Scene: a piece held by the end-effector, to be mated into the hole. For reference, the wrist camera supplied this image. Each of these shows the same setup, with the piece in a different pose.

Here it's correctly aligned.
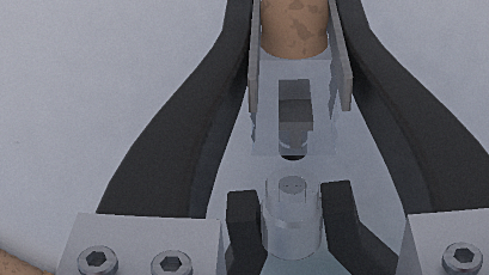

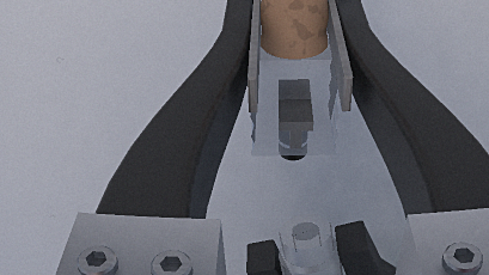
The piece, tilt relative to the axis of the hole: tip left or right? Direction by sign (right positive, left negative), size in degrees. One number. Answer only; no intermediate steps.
-8
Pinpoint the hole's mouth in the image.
[305, 230]
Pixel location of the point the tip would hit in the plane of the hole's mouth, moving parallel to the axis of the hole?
[305, 223]
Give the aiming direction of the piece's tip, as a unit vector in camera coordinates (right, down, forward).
[0.01, 0.91, 0.41]

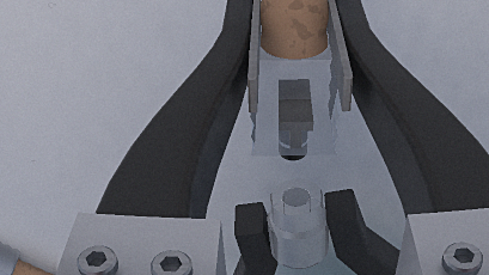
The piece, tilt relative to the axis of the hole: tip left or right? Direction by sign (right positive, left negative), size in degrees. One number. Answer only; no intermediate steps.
-4
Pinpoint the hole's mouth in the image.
[296, 196]
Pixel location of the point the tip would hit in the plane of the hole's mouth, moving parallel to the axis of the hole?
[296, 199]
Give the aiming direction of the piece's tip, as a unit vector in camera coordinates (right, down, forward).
[0.01, 0.91, 0.41]

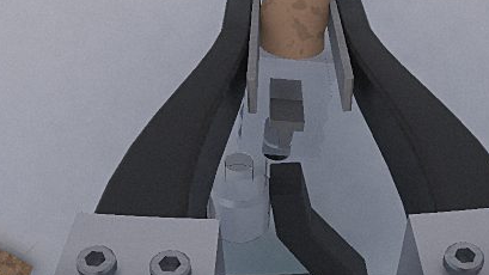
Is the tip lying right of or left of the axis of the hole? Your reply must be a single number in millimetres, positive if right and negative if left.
+10
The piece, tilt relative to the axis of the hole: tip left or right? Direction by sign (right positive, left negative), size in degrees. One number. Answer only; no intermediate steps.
-3
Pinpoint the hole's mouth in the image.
[239, 161]
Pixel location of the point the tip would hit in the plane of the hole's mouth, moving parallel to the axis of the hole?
[275, 161]
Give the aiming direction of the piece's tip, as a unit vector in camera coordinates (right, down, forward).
[-0.10, 0.91, 0.40]

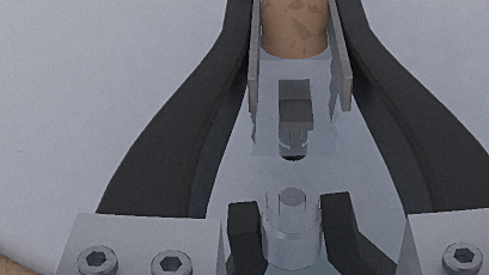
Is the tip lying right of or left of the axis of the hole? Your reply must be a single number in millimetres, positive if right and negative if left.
0
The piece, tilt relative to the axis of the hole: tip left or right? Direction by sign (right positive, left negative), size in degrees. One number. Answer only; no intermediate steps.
0
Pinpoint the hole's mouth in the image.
[292, 196]
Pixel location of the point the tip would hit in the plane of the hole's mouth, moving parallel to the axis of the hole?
[292, 196]
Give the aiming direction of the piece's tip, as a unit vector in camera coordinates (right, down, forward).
[0.01, 0.91, 0.41]

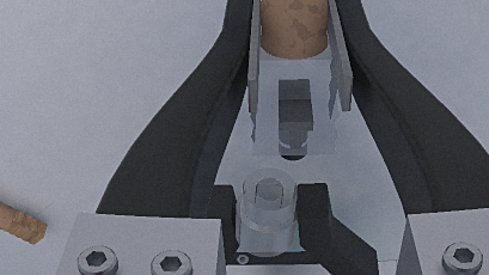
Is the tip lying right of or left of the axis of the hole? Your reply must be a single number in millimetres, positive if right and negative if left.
+5
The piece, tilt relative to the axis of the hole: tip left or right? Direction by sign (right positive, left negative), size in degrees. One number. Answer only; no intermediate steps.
+6
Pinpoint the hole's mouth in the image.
[269, 188]
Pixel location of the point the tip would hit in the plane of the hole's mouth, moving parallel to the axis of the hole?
[288, 180]
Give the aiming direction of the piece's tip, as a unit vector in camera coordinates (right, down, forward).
[0.01, 0.91, 0.41]
